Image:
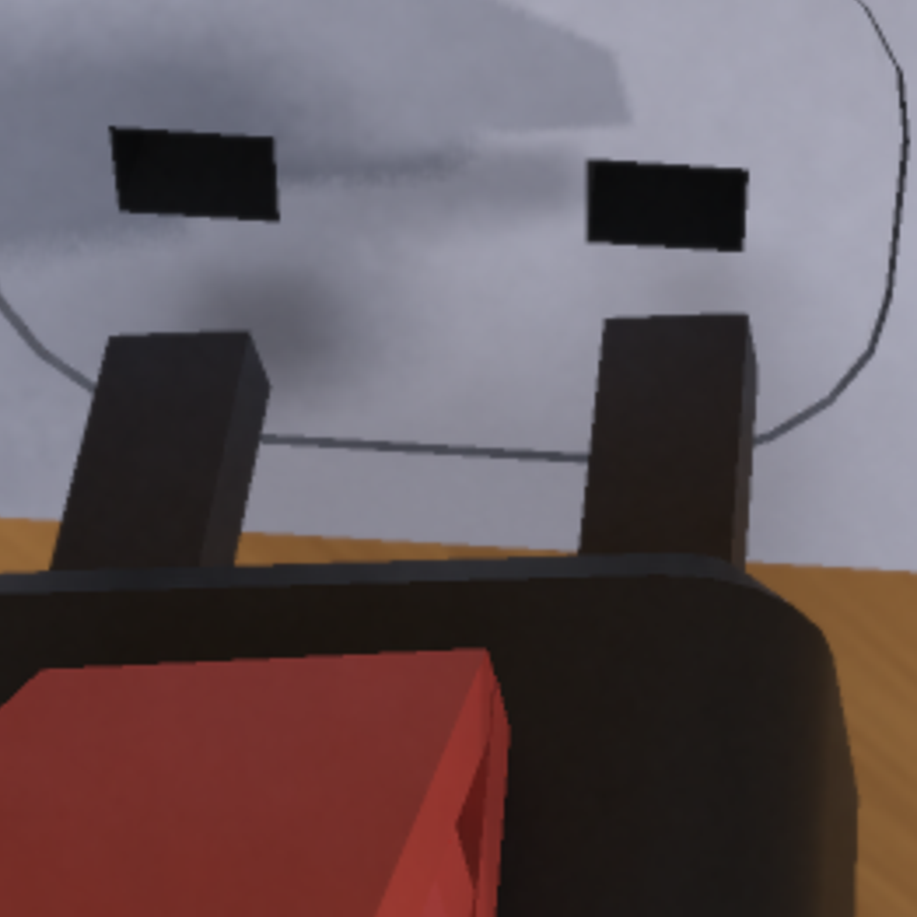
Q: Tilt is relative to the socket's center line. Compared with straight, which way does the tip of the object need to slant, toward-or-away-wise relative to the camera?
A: Away from the camera
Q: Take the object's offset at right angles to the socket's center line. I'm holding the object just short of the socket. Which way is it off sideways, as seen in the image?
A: Right.
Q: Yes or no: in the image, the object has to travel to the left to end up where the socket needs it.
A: Yes
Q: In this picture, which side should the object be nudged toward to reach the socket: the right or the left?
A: It should be nudged toward the left.
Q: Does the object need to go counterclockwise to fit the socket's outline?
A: No
